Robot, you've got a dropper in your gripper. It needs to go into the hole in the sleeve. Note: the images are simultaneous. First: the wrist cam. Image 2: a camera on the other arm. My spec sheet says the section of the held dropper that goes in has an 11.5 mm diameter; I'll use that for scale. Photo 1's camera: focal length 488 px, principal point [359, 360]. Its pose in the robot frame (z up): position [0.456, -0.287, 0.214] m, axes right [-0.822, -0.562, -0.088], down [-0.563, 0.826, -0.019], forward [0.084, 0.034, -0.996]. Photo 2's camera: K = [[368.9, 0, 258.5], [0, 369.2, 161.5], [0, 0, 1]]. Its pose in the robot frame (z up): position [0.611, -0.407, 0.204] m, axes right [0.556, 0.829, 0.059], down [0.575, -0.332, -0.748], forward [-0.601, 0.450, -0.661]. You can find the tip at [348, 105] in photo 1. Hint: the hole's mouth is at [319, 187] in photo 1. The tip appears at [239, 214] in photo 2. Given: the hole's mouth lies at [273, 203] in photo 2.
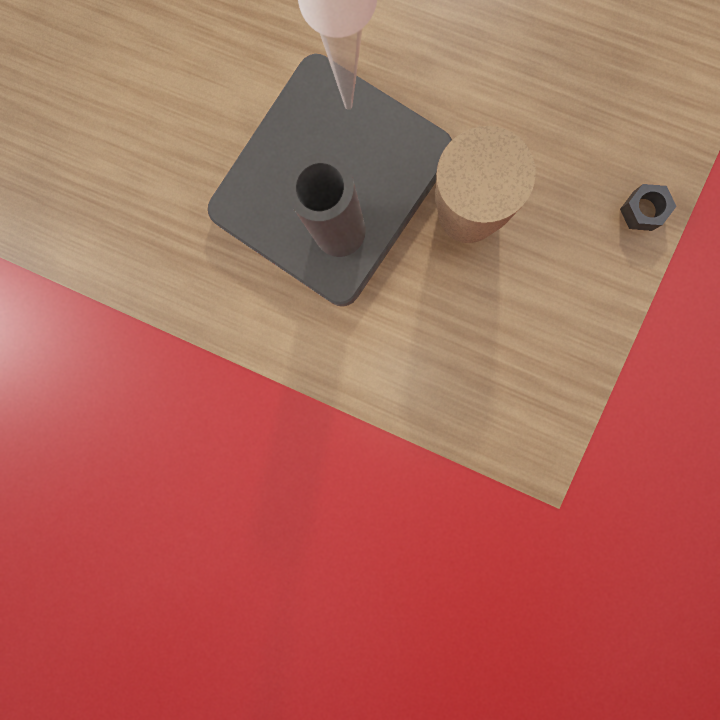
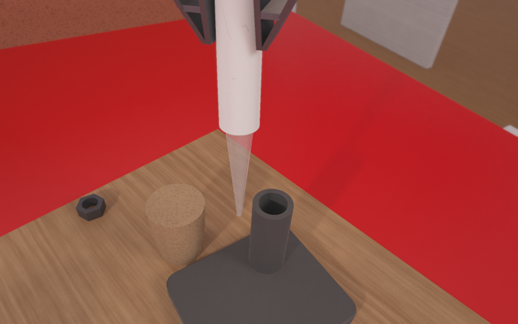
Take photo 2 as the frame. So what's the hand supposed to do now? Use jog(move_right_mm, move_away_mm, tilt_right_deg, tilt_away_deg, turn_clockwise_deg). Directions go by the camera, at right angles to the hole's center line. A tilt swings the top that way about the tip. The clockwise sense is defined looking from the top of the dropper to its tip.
jog(16.4, 16.9, 2, -6, 0)
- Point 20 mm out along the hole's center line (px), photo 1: [307, 160]
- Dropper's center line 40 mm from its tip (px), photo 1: [340, 24]
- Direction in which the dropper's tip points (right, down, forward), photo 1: [0.02, -0.07, 1.00]
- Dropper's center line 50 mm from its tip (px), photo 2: [239, 122]
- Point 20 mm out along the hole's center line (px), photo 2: [276, 176]
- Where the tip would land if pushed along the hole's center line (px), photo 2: [238, 226]
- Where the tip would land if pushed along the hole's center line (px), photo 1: [351, 120]
